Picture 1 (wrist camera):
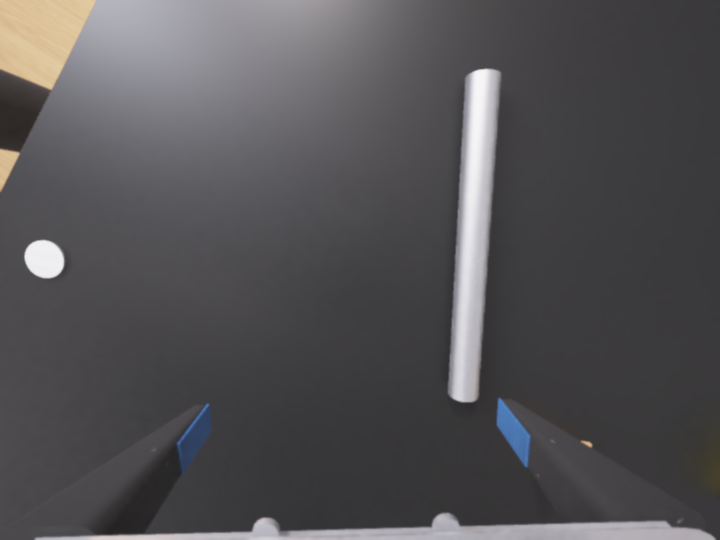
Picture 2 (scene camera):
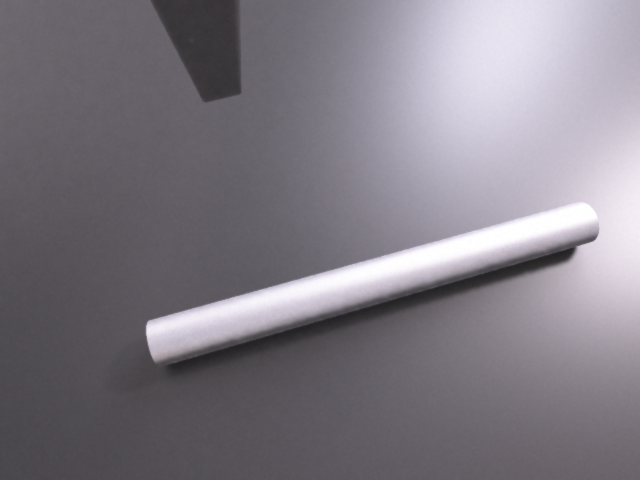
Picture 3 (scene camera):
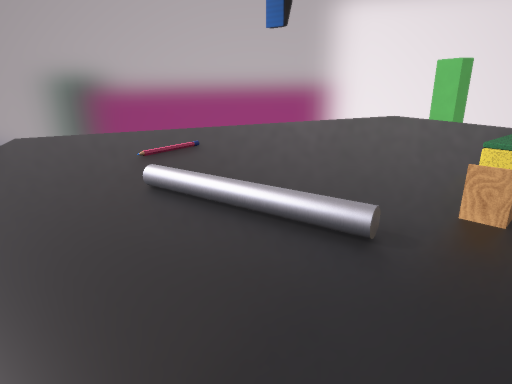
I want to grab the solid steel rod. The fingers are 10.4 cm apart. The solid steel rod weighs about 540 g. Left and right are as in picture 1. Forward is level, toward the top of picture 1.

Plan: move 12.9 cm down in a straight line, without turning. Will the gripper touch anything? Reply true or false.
true
